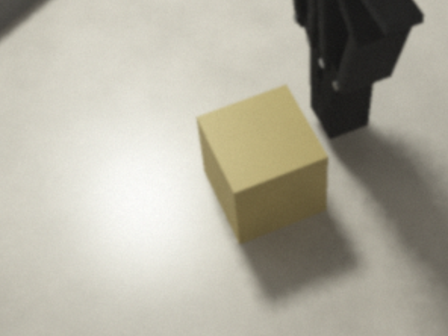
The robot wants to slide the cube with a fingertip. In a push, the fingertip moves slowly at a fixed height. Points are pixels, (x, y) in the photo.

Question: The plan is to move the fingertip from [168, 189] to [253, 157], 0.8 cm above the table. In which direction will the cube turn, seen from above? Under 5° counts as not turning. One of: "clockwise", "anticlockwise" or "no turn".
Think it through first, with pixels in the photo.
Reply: In the photo, it goes mostly right.
The center of mass is at [262, 164]. Projected to the push's height, it's at [263, 181].
The push's line passes above the center of mass.
Pushing right, above the center of mass, turns it clockwise.
Answer: clockwise
